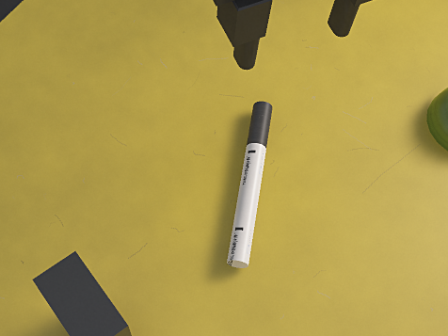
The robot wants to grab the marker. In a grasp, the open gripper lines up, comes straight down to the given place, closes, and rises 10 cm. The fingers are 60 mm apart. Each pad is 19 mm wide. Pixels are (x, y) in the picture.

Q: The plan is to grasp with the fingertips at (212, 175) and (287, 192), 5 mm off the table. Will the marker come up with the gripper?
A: No.
